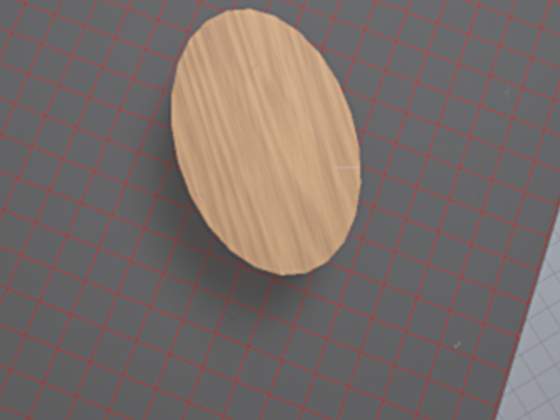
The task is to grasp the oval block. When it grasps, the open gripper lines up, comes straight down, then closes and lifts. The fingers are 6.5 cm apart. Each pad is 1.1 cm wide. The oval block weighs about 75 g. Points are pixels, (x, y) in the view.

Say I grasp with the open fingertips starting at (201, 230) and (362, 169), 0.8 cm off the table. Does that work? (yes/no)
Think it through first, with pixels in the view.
Way in: clear.
The fingers overlap it by 2.0 cm from their tips.
Width at the pads: 5.7 cm
Once gripped, the pads press on it about 15° from head-on.
Weight: about 75 g
Center of mass: (261, 144), 2.2 cm horizontally from the middle of where it's gripped
The pads can hold that.
Answer: yes
